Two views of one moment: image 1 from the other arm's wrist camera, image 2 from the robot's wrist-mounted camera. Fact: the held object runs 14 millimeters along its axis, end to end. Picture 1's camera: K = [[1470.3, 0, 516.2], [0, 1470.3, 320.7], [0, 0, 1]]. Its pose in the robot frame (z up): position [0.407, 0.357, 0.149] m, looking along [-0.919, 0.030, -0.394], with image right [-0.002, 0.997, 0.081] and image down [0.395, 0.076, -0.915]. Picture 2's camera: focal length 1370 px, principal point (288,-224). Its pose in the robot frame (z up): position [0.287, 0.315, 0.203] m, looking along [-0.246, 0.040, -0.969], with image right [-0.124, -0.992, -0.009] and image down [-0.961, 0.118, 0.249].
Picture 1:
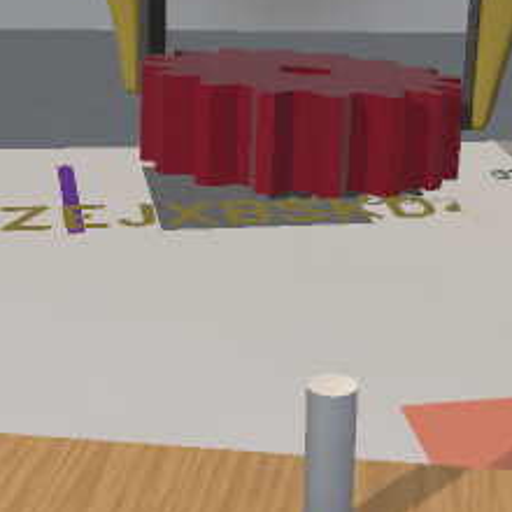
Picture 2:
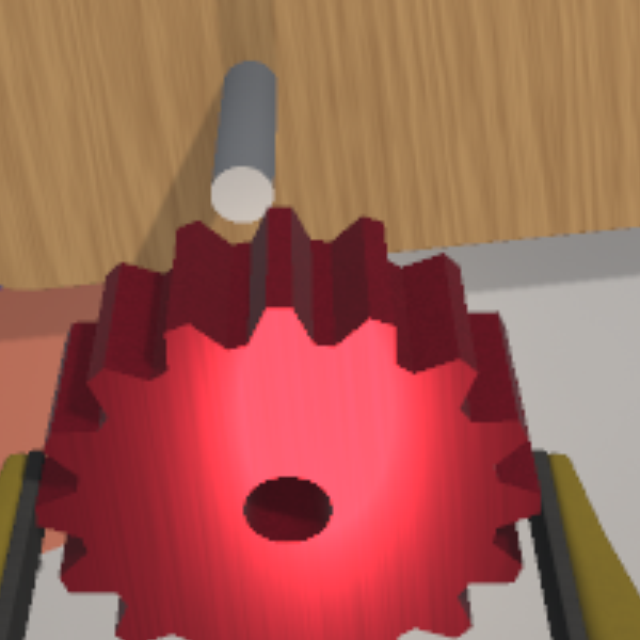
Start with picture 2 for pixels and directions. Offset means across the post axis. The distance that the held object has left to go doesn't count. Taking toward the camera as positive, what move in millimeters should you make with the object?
1.0 mm

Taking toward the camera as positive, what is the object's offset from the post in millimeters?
-1.0 mm

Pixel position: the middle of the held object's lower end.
(288,394)

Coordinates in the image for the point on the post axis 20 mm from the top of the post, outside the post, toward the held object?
(235,288)

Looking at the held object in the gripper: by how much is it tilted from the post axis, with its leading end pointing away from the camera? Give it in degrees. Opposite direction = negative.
-6.3

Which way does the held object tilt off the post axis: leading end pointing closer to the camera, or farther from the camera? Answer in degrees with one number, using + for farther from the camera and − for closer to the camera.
-6.3

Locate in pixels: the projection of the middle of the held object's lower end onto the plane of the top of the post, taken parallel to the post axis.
(290,203)

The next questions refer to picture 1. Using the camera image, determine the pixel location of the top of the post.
(332,384)

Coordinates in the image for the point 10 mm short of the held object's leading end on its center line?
(304,98)

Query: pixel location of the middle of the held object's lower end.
(301,163)

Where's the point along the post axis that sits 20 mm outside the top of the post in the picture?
(336,270)

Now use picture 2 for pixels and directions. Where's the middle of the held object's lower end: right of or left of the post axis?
Right

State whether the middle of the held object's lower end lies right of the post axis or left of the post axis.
Right

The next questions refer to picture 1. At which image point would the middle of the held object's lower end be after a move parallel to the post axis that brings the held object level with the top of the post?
(296,376)

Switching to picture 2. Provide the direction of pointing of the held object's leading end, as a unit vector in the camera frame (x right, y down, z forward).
[0.00, -0.35, 0.93]

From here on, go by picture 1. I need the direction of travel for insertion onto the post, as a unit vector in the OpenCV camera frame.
[-0.08, 0.92, 0.39]

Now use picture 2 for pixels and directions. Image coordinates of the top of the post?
(242,194)
